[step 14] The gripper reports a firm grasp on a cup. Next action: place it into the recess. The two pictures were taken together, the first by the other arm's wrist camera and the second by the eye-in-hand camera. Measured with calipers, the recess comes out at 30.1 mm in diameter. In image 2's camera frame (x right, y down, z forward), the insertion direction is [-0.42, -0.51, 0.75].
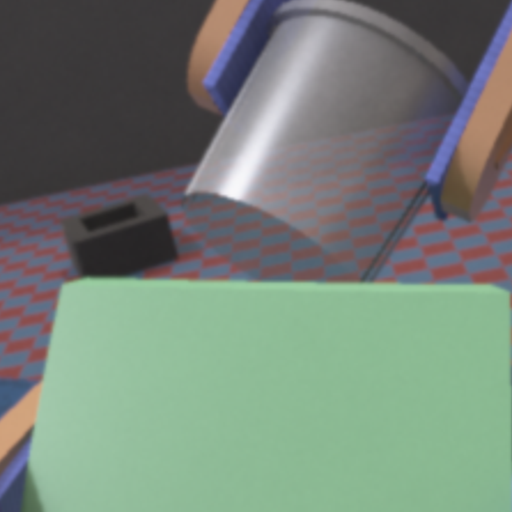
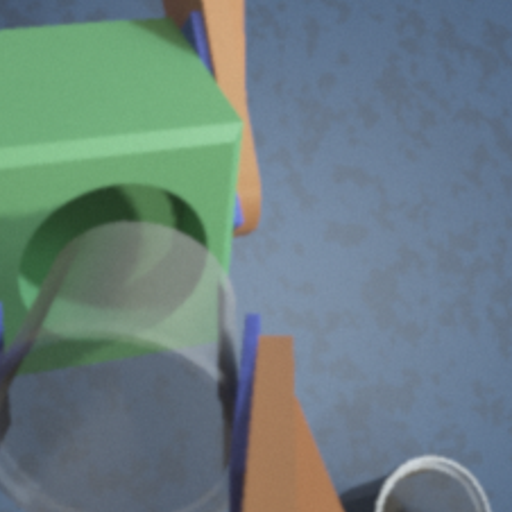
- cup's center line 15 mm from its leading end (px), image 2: x=125, y=369
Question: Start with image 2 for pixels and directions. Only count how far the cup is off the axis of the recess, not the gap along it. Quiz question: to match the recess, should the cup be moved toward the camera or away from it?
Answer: Away from it
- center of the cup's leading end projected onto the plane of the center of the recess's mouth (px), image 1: x=259, y=346
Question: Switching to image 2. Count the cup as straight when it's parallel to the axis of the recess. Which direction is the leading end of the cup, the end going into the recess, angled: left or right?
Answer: right
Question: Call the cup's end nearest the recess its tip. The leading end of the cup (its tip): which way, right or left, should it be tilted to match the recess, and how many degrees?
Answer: Left, 20.8°
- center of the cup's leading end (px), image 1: x=269, y=253
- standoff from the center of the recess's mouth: 13.4 mm
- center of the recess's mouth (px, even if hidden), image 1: x=264, y=358
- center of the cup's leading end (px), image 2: x=140, y=304
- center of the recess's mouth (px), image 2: x=115, y=266
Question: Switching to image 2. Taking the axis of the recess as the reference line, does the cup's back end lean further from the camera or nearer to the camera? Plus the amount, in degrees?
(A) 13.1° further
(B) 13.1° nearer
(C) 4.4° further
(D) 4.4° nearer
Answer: B
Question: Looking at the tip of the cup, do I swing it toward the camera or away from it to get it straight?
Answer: Toward
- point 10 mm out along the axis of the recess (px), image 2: x=133, y=307
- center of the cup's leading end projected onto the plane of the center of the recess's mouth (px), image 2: x=115, y=248
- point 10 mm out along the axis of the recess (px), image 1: x=271, y=289
